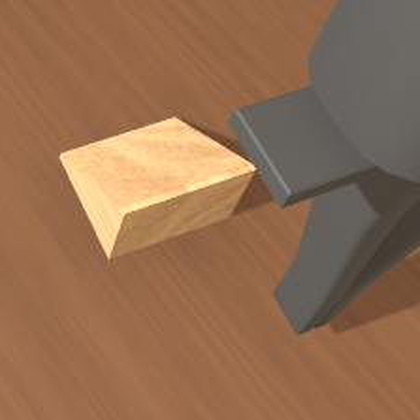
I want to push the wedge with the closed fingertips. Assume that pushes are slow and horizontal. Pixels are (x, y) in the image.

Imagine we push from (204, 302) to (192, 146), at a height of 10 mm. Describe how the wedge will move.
It slides, and turns counterclockwise by about 40° (seen from above).
